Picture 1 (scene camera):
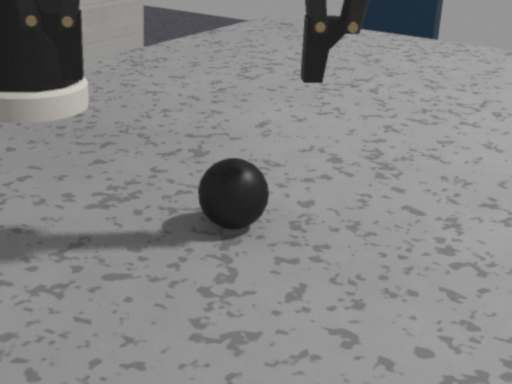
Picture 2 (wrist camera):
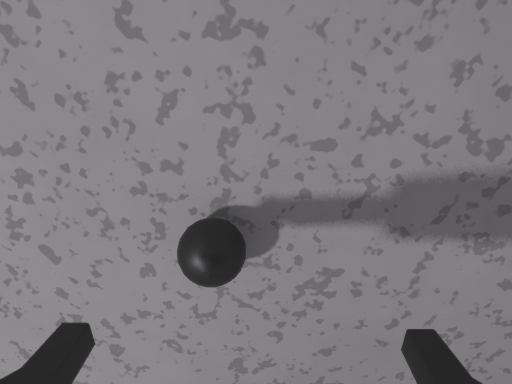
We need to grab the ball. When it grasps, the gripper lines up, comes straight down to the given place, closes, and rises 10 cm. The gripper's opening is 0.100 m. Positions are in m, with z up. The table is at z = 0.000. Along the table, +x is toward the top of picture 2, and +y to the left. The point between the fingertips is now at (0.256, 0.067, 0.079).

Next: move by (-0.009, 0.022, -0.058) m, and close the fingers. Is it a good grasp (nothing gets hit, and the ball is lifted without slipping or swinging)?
Yes.

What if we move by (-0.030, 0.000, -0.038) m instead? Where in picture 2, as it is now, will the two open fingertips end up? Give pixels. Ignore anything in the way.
(147, 313) and (356, 317)

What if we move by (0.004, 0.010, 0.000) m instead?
(57, 324) and (373, 330)

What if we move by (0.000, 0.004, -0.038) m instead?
(127, 261) and (356, 265)

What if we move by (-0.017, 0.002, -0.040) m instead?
(140, 289) and (355, 292)

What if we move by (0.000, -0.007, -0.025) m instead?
(141, 282) and (393, 287)

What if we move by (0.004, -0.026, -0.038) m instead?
(196, 254) and (430, 257)
